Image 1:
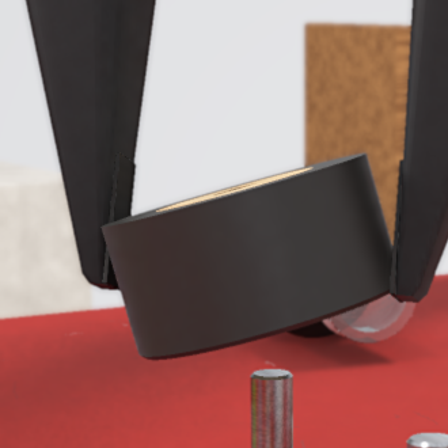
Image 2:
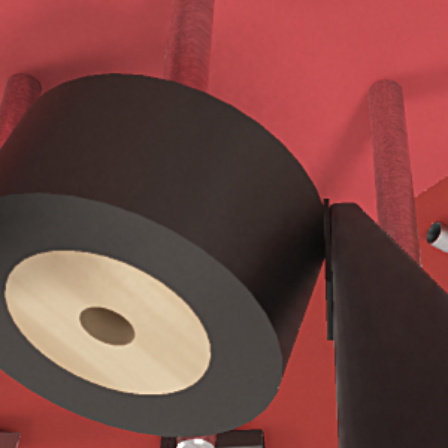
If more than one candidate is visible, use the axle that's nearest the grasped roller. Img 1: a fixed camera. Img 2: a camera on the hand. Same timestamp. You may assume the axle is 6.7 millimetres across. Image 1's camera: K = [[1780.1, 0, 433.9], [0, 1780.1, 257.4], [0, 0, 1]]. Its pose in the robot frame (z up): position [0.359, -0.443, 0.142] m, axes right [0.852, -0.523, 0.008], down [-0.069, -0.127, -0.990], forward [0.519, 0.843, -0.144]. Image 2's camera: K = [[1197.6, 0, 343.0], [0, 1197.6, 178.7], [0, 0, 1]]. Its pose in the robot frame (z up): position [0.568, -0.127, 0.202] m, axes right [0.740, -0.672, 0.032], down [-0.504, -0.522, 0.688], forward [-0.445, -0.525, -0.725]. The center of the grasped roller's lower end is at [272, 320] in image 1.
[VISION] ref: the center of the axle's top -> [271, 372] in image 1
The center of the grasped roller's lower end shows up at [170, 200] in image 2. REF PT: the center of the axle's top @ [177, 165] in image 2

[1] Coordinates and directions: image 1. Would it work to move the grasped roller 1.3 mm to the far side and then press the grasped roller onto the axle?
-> Not yet. That move goes the wrong way. Swing the grasped roller's tail end 16° right and 4° to the near side, pivoting on its leading end. Shift the grasped roller 1.3 mm to the near side. Then guide it straight on.
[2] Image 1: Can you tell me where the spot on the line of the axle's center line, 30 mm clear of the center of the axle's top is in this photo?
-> [270, 182]
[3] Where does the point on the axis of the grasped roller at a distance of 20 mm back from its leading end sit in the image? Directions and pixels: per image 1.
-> [237, 197]
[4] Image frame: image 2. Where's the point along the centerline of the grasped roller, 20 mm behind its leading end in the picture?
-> [111, 317]
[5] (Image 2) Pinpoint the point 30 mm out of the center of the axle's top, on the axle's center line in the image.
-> [159, 340]
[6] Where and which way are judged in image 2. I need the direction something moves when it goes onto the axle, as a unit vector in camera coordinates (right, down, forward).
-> [-0.03, -0.69, 0.73]
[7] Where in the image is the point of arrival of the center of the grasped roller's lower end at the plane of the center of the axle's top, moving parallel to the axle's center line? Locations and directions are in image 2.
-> [174, 158]
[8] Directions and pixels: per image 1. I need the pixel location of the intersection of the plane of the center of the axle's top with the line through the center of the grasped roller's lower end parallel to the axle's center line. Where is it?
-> [272, 371]
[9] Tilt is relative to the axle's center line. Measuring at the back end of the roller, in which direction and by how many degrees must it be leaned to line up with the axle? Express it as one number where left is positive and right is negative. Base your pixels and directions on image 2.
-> -16°
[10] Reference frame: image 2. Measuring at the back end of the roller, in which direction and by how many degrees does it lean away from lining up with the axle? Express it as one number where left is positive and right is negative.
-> +16°
